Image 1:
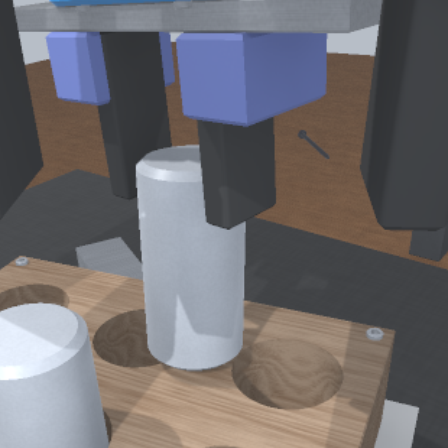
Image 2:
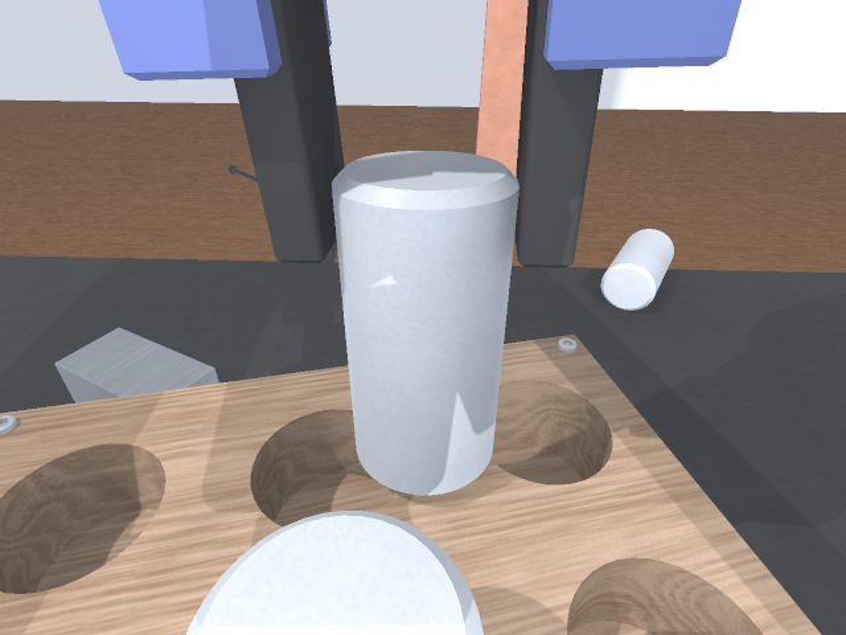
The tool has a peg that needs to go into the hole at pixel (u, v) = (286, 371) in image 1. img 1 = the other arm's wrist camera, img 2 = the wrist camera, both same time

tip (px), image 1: [195, 346]
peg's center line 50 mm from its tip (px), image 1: [191, 191]
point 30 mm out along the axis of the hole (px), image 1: [289, 284]
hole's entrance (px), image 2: [540, 426]
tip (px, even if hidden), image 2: [424, 446]
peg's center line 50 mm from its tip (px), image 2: [425, 225]
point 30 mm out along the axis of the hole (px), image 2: [562, 322]
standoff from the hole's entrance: 2.9 mm
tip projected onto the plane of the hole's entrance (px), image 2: [424, 455]
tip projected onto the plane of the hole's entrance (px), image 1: [195, 354]
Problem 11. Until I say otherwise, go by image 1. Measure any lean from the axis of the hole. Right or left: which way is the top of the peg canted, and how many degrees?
Right, 2 degrees
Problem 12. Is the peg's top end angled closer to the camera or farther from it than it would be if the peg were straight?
It's angled farther from the camera.
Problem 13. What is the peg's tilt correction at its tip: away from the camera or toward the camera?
The tip needs 4° away from the camera.
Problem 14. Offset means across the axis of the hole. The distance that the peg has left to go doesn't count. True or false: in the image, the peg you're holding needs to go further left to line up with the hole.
False
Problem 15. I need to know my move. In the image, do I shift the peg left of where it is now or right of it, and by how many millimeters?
Right of it, 27.4 mm
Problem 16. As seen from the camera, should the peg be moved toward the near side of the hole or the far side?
near
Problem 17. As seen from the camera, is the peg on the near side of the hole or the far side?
far
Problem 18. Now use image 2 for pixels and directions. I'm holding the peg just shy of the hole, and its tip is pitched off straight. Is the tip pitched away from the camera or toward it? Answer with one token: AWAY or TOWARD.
TOWARD
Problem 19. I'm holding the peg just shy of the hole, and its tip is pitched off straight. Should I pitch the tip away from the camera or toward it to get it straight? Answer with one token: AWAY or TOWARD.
AWAY
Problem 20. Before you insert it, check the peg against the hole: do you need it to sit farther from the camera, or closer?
Farther
